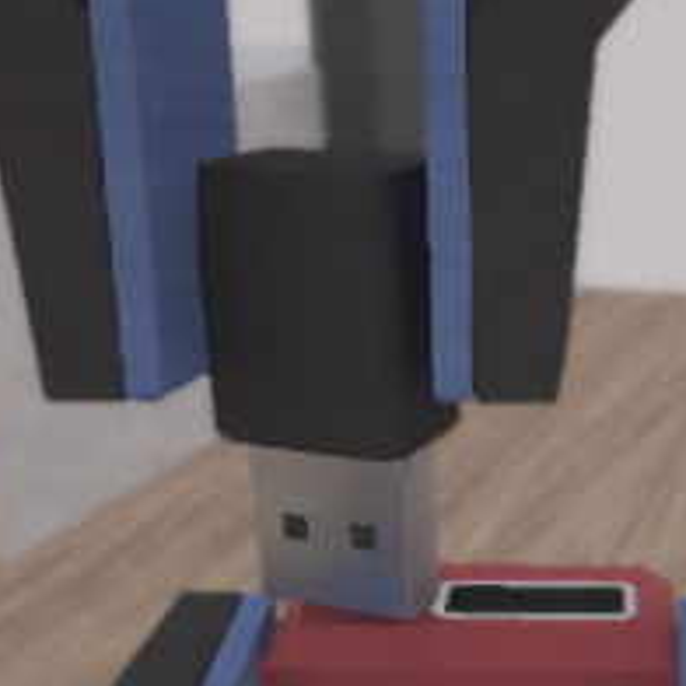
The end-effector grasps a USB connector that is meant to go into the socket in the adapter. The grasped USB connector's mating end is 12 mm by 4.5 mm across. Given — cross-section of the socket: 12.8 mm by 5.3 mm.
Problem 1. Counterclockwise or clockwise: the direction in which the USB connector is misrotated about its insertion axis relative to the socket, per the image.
clockwise

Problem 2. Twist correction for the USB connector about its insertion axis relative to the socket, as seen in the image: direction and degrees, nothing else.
counterclockwise 20.7°

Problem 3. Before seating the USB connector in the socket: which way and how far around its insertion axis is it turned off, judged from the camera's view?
clockwise 20.7°

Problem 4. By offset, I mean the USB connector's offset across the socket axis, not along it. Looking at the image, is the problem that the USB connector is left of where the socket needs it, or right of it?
It's left of it.

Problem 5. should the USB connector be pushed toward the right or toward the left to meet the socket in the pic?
toward the right

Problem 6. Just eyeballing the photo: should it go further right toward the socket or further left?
It should go further right.

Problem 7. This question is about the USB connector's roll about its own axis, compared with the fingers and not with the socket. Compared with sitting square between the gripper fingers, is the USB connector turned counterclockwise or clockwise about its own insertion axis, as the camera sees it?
Clockwise

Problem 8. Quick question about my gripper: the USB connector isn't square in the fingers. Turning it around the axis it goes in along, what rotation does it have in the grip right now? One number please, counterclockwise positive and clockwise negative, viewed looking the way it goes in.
-20.7°

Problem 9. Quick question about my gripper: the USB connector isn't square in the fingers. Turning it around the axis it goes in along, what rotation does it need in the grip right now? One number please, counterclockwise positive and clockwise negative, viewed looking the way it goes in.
20.7°
